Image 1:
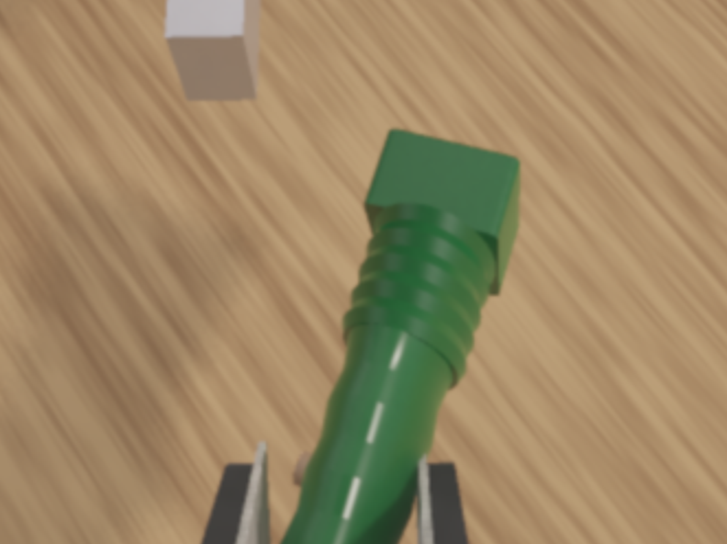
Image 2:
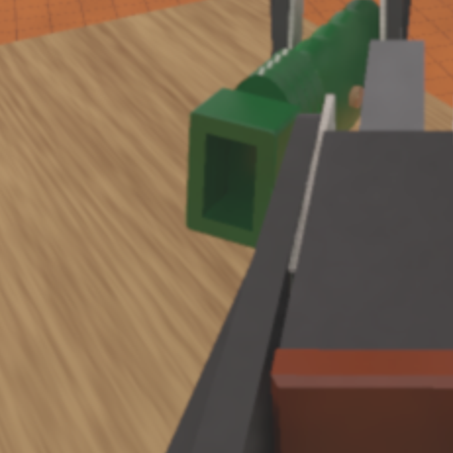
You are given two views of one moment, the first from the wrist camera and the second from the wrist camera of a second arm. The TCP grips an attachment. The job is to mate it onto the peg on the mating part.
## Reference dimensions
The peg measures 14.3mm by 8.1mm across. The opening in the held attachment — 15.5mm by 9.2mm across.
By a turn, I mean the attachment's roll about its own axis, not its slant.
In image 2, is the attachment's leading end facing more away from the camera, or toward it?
toward

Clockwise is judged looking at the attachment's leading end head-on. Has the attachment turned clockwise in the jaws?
yes

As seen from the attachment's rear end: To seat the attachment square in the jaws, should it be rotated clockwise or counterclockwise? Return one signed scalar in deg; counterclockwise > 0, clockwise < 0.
-6

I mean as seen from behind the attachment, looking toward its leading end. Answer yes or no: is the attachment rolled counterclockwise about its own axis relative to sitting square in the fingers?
yes
